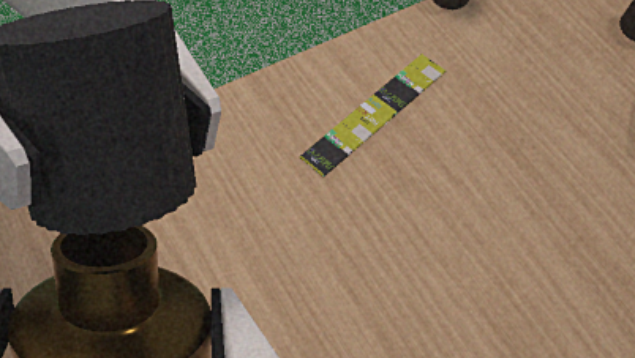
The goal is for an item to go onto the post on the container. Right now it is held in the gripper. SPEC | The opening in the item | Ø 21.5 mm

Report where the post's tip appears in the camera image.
(104, 243)

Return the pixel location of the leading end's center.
(113, 195)

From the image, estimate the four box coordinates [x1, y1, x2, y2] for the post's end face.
[50, 217, 156, 272]

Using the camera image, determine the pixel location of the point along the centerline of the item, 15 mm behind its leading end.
(93, 104)

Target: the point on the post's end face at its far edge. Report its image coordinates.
(102, 218)

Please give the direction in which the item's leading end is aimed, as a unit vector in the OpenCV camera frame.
[0.13, 0.83, 0.53]

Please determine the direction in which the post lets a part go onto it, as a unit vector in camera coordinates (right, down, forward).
[0.00, 0.81, 0.59]

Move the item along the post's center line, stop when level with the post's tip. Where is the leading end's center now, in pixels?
(118, 267)

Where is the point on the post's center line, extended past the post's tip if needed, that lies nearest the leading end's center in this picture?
(97, 173)

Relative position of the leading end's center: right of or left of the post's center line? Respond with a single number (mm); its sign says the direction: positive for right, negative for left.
2.3

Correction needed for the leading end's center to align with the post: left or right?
left

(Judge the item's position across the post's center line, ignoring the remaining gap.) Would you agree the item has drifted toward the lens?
Yes

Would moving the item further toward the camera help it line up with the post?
No

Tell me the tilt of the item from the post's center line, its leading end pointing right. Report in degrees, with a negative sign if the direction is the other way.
7

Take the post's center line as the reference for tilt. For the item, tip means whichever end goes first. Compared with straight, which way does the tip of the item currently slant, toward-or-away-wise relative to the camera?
Toward the camera

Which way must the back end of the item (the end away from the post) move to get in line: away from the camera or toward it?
Toward it
